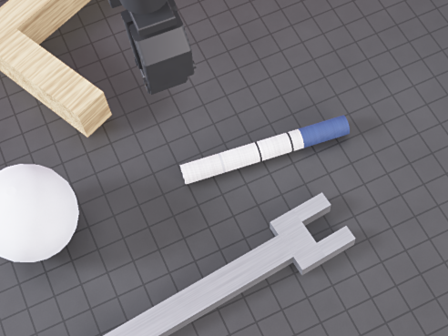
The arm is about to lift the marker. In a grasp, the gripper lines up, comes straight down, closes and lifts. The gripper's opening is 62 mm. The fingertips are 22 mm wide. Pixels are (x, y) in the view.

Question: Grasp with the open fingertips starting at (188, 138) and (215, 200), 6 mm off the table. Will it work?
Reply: Yes.
